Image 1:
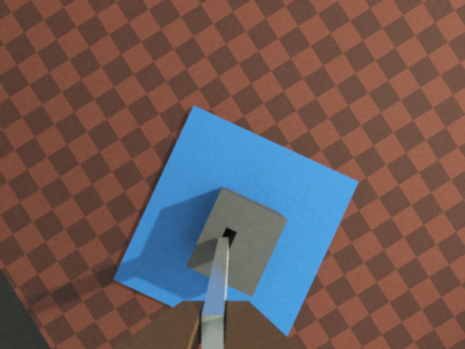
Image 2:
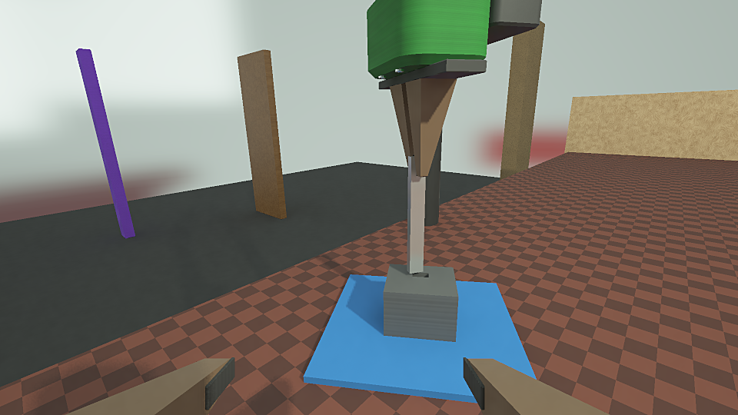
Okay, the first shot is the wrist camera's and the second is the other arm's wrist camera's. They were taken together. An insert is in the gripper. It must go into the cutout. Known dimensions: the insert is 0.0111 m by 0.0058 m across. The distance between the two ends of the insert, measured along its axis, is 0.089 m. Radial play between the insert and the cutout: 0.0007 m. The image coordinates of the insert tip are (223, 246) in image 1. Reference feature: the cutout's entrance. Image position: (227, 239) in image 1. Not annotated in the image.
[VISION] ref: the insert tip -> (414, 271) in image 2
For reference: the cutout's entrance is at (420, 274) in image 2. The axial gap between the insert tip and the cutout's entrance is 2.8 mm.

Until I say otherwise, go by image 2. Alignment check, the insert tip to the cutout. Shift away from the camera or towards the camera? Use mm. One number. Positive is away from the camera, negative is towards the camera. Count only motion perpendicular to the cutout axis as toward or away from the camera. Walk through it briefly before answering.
Image 2: tip at (414, 271), cutout at (420, 274)
Image 1: tip at (223, 246), cutout at (227, 239)
Let g be the gap along the axis, d the offset away from image 2's camera, and s the offset to the right in image 2
s ≈ -4.4 mm
In image 2 it looks 2.7 mm out along the axis: 0.88 g + 0.47 d = 2.7
In image 1 it looks -1.9 mm across the axis (right is positive): -0.94 d + 0.34 s = -1.9
Solving: g = 2.8 mm, d = 0.4 mm
Final answer: -0.4
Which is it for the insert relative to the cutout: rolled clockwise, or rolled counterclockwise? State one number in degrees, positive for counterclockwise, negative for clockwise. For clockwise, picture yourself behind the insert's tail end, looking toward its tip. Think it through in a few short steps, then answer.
Across its tip, its midline runs from (408, 272) to (421, 269)
Matched to the cutout, that would run from (407, 270) to (422, 271)
So it's rolled about 25° counterclockwise
Final answer: 25
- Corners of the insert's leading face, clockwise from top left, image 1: (218, 237), (228, 237), (228, 255), (218, 255)
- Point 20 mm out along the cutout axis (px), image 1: (226, 247)
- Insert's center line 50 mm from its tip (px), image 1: (219, 279)
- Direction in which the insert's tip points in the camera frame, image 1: [0.00, 0.00, 1.00]
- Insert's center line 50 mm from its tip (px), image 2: (416, 209)
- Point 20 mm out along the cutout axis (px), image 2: (421, 251)
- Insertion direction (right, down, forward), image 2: [0.02, 0.96, 0.28]
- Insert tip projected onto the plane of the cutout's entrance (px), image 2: (414, 274)
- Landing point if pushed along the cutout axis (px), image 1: (223, 245)
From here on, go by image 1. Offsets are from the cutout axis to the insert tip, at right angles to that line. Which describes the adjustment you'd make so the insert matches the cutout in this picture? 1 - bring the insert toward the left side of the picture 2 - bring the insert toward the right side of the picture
2
